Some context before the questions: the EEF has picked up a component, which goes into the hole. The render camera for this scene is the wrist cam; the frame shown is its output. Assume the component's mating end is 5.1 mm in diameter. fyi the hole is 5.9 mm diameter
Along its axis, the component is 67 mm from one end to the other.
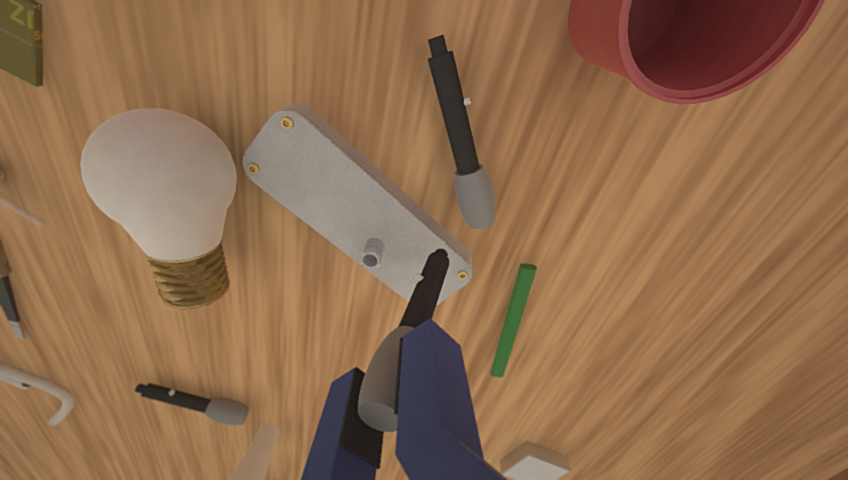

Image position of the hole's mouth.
(370, 260)
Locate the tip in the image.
(441, 253)
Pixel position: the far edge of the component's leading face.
(439, 259)
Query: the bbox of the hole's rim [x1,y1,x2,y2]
[362, 254, 377, 266]
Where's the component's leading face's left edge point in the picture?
(434, 251)
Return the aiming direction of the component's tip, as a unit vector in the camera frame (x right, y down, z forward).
[0.24, -0.50, 0.83]
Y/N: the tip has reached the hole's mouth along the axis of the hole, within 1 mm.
yes
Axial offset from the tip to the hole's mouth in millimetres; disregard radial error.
1 mm
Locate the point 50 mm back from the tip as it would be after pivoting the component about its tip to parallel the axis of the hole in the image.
(435, 363)
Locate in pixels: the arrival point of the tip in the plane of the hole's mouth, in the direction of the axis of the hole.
(441, 252)
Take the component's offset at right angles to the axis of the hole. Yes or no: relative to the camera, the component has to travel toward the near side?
No
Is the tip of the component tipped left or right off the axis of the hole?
right
